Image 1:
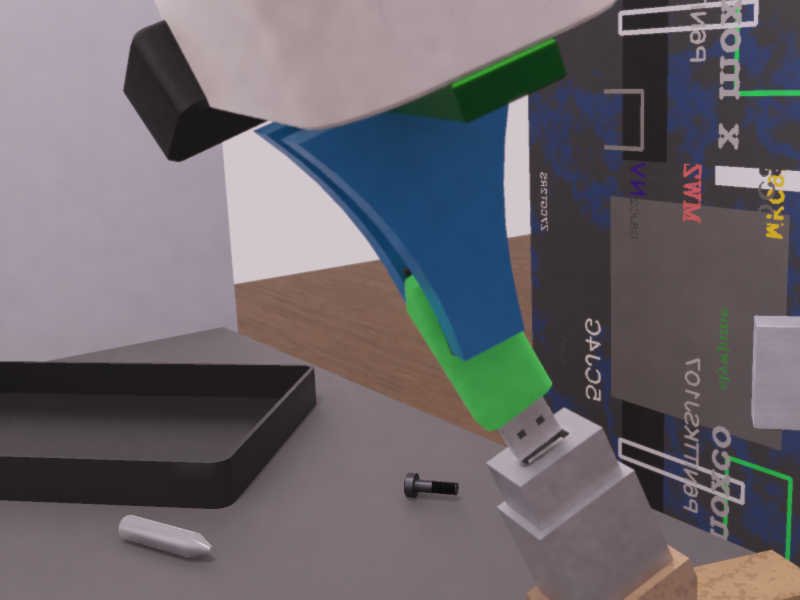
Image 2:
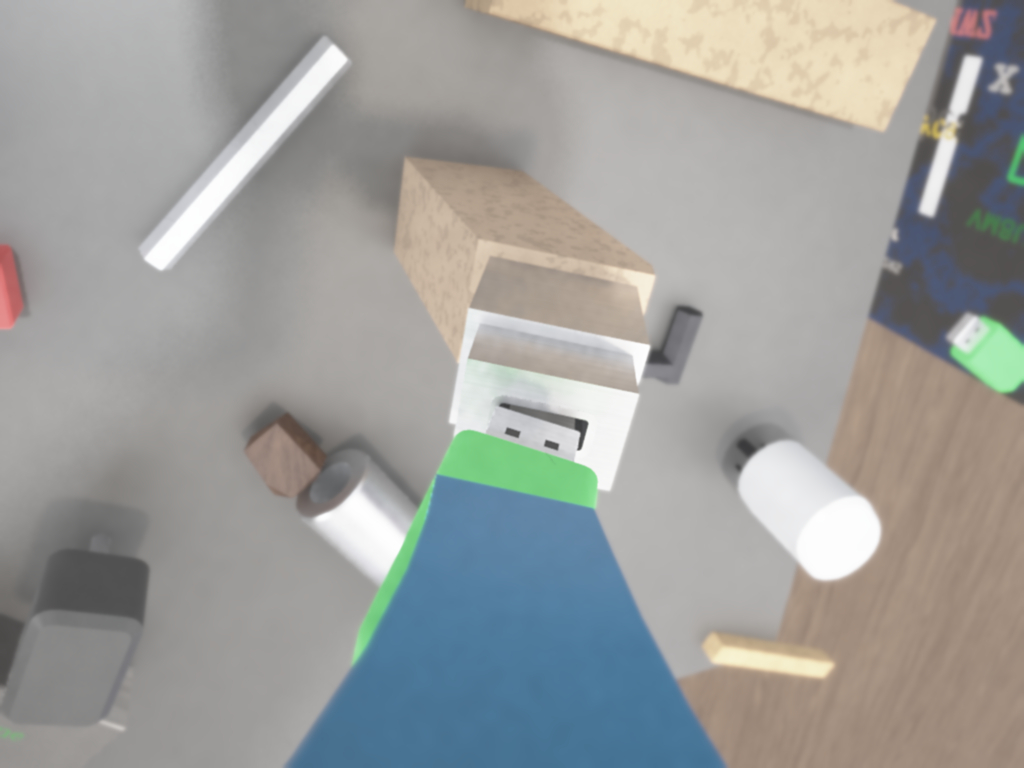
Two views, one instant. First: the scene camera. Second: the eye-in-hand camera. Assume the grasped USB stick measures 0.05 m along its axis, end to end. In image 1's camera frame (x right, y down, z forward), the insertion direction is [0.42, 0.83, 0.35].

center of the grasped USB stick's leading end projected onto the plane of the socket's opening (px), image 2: (534, 425)
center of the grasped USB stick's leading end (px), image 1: (537, 442)
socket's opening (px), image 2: (541, 427)

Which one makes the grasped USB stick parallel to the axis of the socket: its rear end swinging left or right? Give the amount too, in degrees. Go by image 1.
right, 5°

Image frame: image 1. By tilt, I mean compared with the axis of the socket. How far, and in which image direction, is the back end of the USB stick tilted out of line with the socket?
5° to the left

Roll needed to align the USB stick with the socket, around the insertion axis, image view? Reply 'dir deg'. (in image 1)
ccw 4

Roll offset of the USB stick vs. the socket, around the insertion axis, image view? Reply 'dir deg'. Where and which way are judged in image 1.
cw 4
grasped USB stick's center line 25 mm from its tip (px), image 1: (487, 359)
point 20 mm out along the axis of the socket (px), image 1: (509, 375)

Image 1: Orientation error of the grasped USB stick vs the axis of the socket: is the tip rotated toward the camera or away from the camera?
away
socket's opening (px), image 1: (543, 445)
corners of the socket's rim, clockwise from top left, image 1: (515, 457), (558, 426), (570, 433), (527, 464)
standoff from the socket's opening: 2 mm
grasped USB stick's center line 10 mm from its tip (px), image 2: (522, 470)
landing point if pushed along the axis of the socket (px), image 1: (540, 447)
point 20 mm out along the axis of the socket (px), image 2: (532, 513)
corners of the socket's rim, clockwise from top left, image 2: (499, 401), (589, 420), (581, 451), (493, 433)
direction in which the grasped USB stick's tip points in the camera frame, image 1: [0.49, 0.79, 0.38]
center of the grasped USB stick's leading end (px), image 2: (534, 431)
